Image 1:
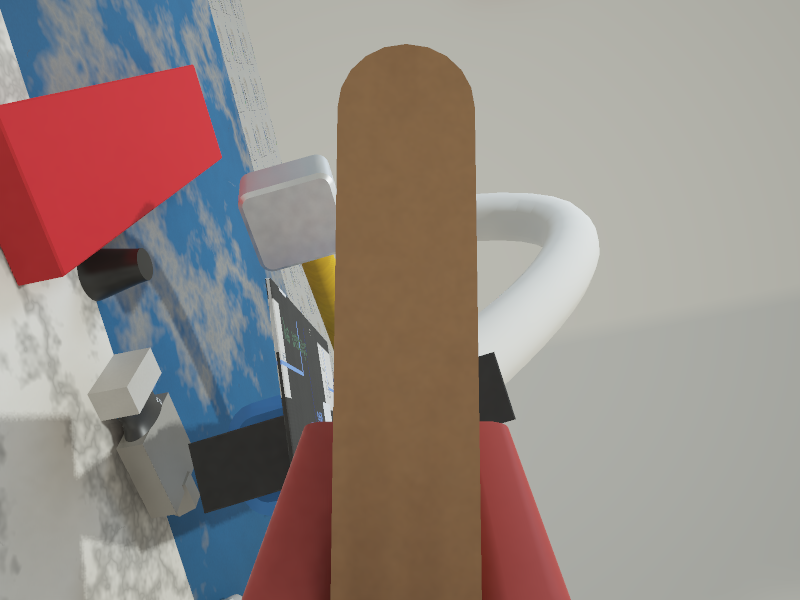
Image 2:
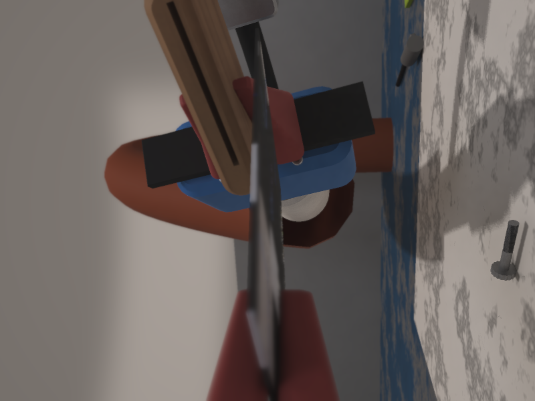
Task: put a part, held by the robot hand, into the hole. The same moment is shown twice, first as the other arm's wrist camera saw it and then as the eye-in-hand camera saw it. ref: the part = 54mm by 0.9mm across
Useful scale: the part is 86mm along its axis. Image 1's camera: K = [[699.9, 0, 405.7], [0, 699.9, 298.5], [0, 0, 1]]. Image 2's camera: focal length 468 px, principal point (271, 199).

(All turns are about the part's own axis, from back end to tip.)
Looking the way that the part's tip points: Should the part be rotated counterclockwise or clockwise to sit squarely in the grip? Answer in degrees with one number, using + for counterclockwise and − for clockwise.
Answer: -7
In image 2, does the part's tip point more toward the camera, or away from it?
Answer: away
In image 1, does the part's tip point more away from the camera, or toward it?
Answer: toward
